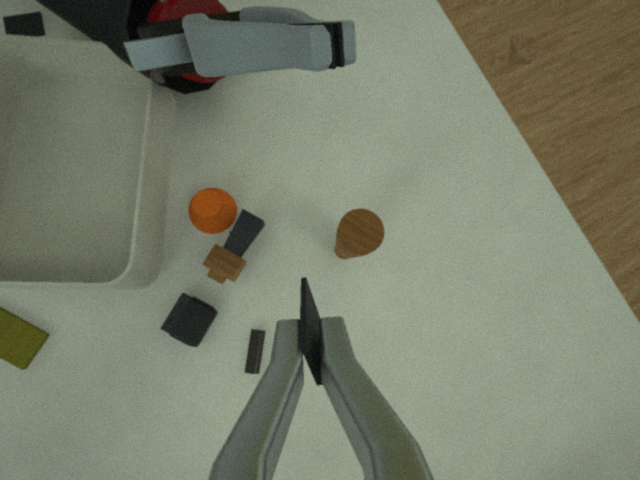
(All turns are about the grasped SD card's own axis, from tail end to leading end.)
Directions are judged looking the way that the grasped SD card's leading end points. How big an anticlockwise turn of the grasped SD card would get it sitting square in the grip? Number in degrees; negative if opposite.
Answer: -13
